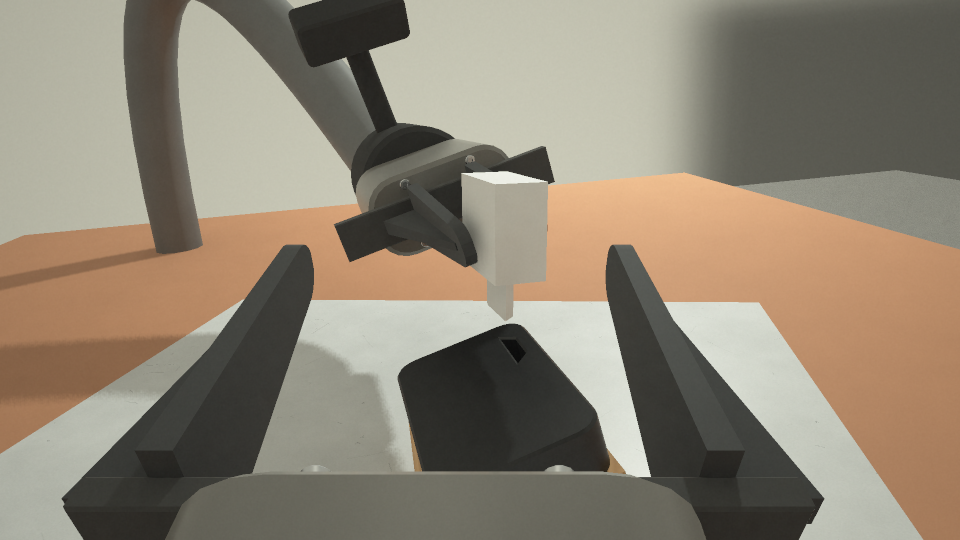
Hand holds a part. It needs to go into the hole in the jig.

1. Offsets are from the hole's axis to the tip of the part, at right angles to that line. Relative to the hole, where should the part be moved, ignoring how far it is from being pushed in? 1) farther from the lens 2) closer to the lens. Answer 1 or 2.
2
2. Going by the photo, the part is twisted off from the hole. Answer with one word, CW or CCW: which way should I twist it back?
CW
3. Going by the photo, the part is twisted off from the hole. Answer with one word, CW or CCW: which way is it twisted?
CCW
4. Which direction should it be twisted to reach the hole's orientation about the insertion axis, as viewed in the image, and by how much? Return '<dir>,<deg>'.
clockwise,4
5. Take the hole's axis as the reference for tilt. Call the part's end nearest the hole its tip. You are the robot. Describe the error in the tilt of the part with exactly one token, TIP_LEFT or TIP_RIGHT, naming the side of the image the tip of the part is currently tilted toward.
TIP_LEFT
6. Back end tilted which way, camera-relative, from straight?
Away from the camera.
